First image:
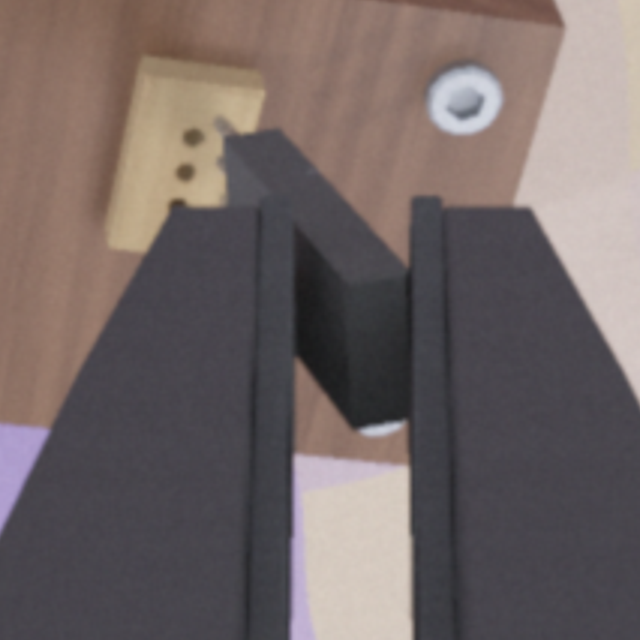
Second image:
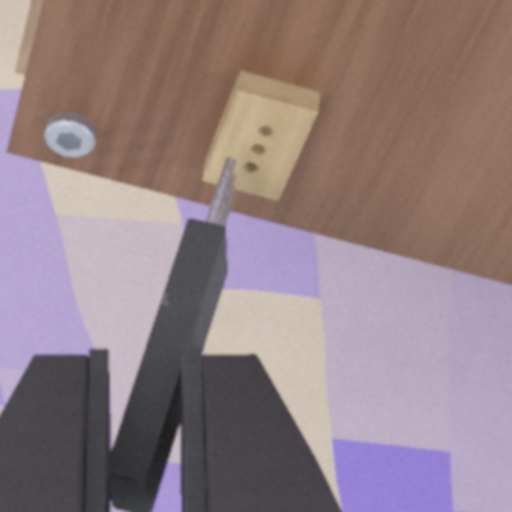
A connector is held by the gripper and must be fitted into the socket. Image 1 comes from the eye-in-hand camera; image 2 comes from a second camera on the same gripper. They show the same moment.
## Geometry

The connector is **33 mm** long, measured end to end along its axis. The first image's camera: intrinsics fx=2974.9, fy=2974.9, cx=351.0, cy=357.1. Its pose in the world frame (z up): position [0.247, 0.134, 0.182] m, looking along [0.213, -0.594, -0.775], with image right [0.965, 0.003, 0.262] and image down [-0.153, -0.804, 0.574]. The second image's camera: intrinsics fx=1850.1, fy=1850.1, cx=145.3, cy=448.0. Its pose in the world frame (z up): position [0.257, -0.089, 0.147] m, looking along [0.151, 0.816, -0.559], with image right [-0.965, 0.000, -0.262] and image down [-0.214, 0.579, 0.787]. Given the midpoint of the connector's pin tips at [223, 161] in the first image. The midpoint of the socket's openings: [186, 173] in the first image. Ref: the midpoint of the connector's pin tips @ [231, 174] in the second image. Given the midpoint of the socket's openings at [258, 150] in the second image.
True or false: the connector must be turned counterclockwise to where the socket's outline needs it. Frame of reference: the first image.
False
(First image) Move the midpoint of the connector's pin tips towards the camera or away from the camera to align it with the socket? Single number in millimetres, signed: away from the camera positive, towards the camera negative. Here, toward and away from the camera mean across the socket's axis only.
1.4
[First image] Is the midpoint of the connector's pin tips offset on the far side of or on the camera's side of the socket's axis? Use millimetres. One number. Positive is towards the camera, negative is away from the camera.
1.4
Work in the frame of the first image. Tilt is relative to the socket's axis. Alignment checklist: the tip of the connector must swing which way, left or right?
right
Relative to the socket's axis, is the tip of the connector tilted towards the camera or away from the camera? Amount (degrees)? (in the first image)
11.0 degrees away
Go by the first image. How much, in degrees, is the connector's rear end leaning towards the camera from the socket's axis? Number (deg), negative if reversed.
11.0
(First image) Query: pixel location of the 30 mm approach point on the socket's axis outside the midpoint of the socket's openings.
[238, 458]
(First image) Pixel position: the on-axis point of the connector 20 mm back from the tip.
[313, 270]
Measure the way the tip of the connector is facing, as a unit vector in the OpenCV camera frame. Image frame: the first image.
[-0.29, -0.36, 0.89]
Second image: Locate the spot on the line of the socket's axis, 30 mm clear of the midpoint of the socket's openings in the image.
[219, 417]
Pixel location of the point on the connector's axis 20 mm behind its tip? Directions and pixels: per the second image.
[169, 366]
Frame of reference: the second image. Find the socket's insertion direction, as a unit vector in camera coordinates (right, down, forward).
[0.14, -0.82, 0.55]
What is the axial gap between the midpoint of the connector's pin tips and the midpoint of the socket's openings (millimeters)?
1.7
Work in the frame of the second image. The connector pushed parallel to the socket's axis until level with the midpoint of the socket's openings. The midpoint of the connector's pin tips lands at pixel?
[233, 160]
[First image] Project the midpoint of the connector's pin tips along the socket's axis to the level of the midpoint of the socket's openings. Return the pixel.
[220, 147]
